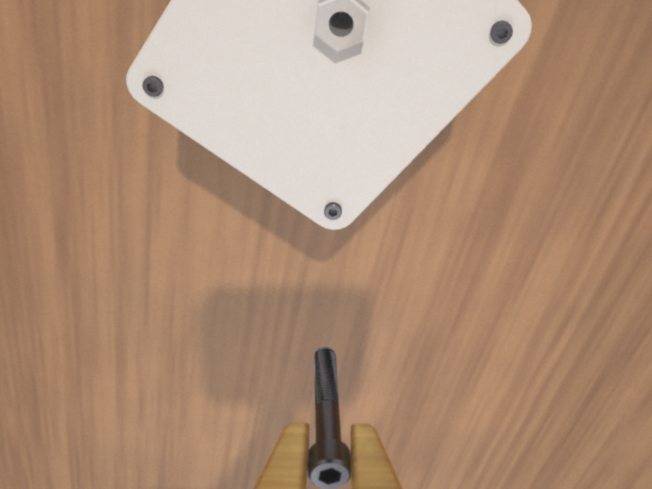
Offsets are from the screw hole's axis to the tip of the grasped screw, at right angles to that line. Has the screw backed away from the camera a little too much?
Yes
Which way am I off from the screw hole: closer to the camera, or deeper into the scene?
Deeper into the scene.
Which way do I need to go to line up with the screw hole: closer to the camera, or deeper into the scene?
Closer to the camera.
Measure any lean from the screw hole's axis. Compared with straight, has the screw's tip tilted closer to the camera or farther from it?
Farther from the camera.
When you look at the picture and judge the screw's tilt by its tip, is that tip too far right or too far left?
The tip is too far left.
